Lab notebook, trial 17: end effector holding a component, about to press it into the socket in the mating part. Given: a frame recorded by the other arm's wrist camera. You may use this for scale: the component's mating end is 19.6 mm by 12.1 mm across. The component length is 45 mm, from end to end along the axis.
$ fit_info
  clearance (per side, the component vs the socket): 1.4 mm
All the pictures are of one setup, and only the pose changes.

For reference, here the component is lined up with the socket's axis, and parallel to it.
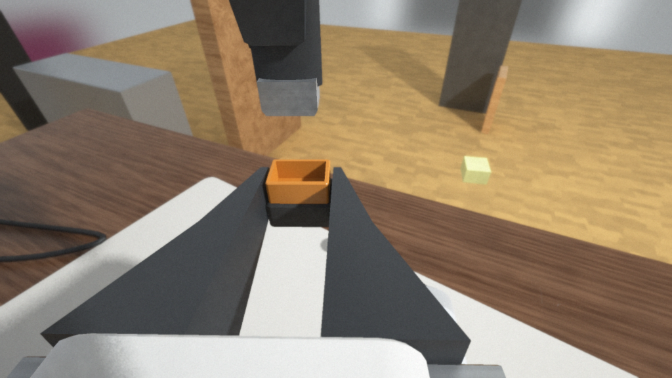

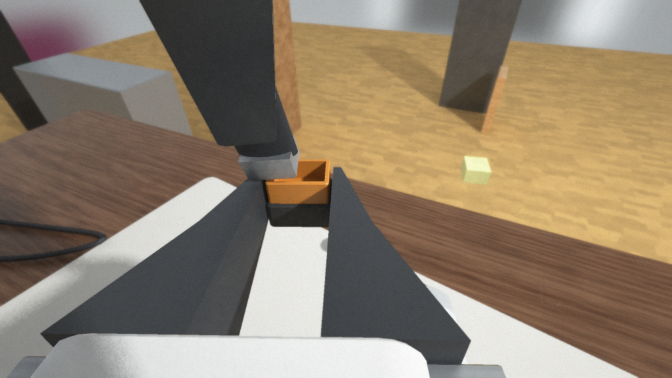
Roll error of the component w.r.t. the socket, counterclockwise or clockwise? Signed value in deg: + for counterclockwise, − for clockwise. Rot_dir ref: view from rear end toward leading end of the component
-2

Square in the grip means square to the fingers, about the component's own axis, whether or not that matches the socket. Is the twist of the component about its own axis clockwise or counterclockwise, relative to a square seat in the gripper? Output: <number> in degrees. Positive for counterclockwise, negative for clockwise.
-13

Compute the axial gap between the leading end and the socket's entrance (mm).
3 mm

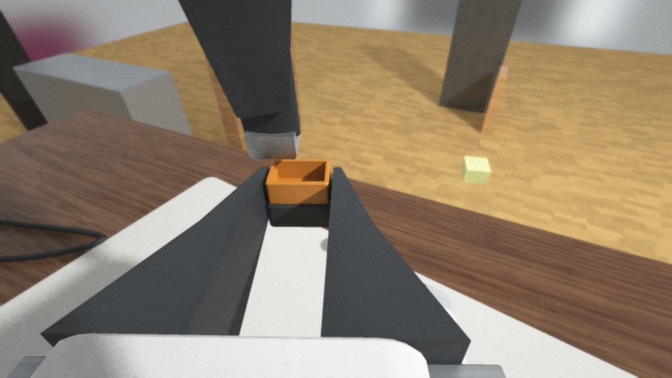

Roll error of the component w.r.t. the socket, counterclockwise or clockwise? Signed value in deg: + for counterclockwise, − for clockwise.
-1

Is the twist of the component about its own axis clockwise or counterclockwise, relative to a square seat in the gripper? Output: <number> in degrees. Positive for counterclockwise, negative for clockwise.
-19

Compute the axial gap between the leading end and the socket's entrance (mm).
6 mm

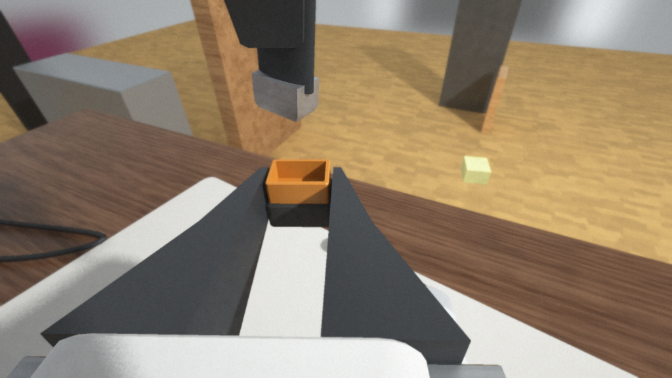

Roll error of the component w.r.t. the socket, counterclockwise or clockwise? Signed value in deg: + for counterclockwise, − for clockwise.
-31

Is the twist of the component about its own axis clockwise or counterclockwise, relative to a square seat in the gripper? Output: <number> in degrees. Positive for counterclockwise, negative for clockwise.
-31

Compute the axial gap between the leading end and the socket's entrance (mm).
28 mm

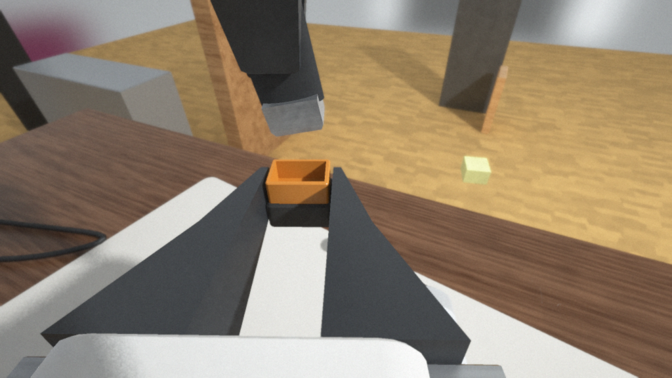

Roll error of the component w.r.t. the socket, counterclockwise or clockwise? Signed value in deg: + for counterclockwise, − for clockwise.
0

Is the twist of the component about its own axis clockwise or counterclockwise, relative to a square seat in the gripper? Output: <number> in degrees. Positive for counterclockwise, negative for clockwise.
0

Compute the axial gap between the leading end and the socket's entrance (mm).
21 mm

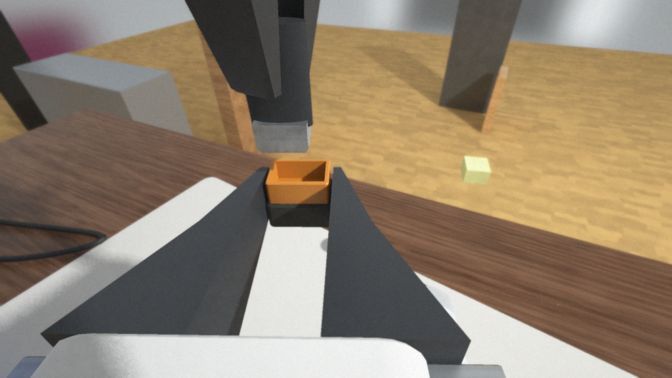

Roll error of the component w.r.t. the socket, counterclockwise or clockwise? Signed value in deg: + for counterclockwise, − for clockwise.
0

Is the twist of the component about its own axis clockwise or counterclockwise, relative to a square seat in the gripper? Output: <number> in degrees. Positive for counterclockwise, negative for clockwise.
27

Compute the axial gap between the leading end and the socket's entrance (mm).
13 mm
